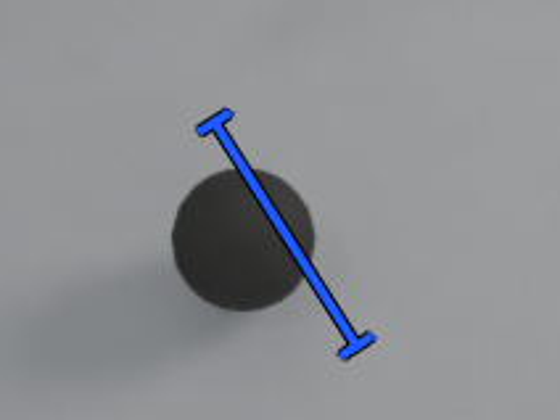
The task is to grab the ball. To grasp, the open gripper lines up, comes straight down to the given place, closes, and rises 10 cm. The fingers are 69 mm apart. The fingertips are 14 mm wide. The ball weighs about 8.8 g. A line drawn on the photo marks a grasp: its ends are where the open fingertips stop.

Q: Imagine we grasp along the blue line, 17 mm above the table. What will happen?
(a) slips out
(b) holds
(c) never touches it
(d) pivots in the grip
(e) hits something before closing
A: b
